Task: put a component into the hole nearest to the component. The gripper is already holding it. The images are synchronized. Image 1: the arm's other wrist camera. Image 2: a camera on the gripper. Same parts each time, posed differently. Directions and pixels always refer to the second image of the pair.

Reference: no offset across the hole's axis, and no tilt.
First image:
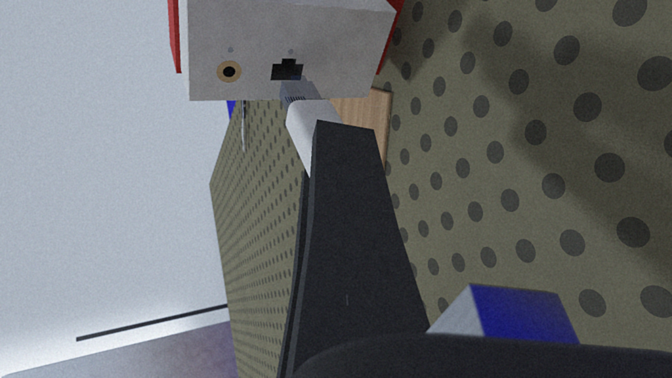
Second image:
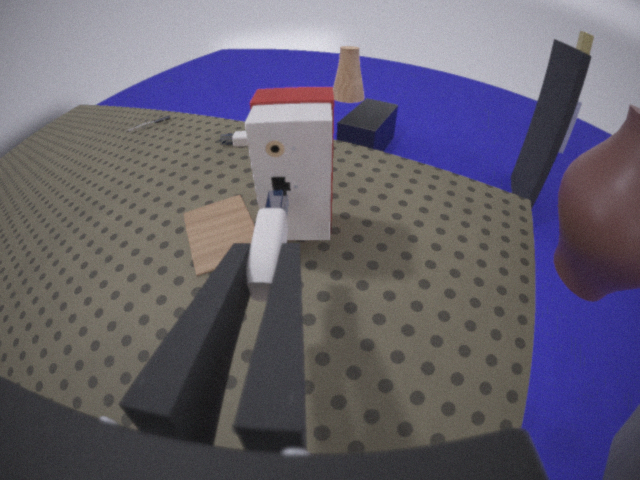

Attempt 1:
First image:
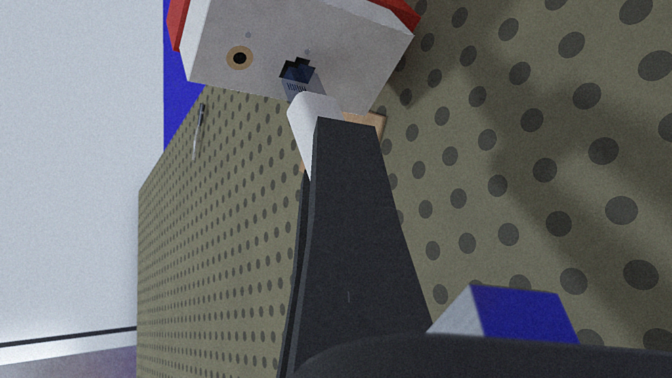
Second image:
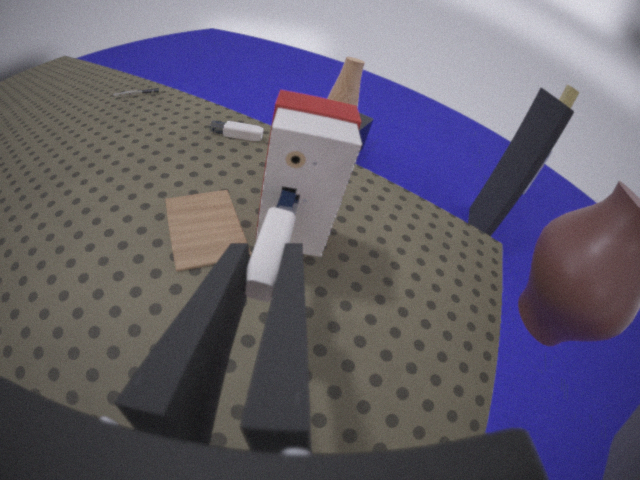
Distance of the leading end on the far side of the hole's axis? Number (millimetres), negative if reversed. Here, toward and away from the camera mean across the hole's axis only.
0
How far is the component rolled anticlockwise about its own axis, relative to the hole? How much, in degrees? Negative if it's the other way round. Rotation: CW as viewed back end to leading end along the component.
-0.7
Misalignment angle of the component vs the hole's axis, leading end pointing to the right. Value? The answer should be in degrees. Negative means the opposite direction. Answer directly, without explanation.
7.0
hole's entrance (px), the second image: [287, 197]
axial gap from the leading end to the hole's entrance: 3 mm

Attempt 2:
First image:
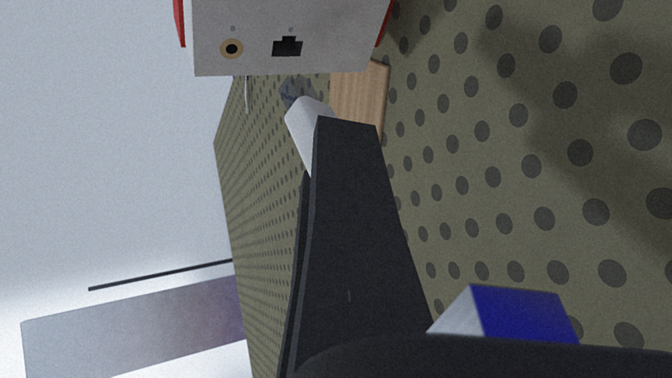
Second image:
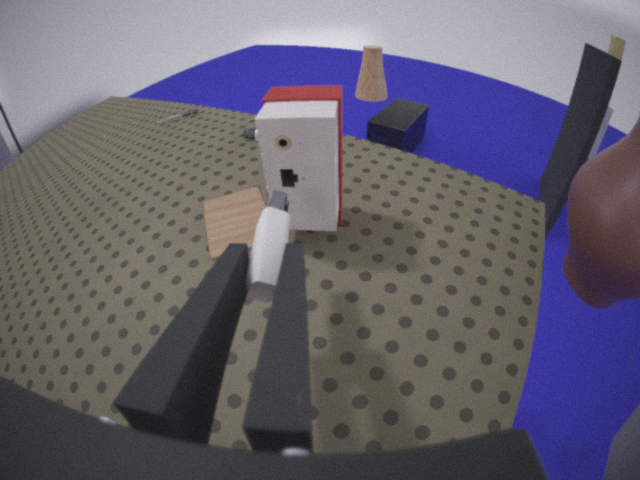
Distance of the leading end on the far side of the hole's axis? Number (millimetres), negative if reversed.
-3
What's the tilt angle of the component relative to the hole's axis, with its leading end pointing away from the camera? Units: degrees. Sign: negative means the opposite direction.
2.3
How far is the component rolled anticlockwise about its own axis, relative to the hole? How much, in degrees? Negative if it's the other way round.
-27.1
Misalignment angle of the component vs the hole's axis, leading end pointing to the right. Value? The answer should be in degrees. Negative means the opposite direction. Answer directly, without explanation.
-5.2
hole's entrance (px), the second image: [287, 178]
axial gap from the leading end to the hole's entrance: 23 mm
